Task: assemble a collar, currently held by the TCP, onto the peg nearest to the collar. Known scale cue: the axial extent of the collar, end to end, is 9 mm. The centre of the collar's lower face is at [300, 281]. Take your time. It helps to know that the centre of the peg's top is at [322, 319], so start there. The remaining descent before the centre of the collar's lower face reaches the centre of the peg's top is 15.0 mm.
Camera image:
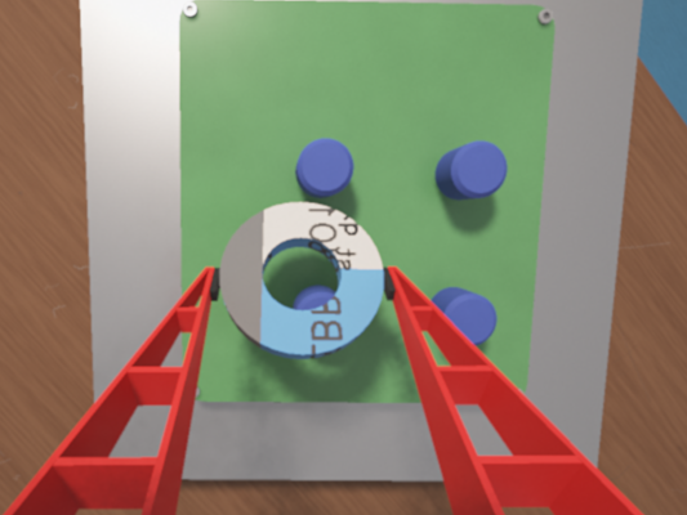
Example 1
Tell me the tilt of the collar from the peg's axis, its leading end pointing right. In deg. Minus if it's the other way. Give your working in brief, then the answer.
Leading end at [300, 281]
10 mm back along its center line: [301, 271]
If it were straight, that would be at [301, 285]
The difference has a component of 0.1 px right
At about 2.75 px/mm, that's 0.1 / 2.75 = 0.0 mm
Its tail end leans asin(0.0 / 10) = 0° that way
So: 0

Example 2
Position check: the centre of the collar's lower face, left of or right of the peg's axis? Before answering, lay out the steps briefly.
Leading end at [300, 281], peg at [322, 319]
Gap along the axis ≈ 15.0 mm
Pushed straight on, it lands at [298, 276]
Its miss has a component of 24.2 px left
Scale that way ≈ 2.36 px/mm
Offset = 24.2 / 2.36 = 10.3 mm
So: left

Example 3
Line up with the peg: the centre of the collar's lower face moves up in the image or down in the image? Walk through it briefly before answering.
Leading end at [300, 281], peg at [322, 319]
Gap along the axis ≈ 15.0 mm
Pushed straight on, it lands at [298, 276]
Its miss has a component of 43.9 px up in the image
Scale that way ≈ 2.32 px/mm
Offset = 43.9 / 2.32 = 18.9 mm
So: down

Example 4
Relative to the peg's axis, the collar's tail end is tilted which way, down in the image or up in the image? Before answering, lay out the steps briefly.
Leading end at [300, 281]
10 mm back along its center line: [301, 271]
If it were straight, that would be at [301, 285]
The difference has a component of 13.5 px up in the image
At about 2.72 px/mm, that's 13.5 / 2.72 = 5.0 mm
Its tail end leans asin(5.0 / 10) = 30° that way, so its leading end points down in the image
So: up

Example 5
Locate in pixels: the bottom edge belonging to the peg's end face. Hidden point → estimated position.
[322, 342]

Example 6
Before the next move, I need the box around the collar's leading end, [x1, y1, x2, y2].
[222, 214, 378, 358]

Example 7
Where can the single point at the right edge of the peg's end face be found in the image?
[345, 319]

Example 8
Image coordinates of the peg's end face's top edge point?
[322, 297]

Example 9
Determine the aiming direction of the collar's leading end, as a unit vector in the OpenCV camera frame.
[-0.01, 0.40, 0.91]

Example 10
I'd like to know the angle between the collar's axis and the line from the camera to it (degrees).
22°

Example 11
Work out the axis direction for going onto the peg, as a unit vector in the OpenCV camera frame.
[-0.01, -0.11, 0.99]
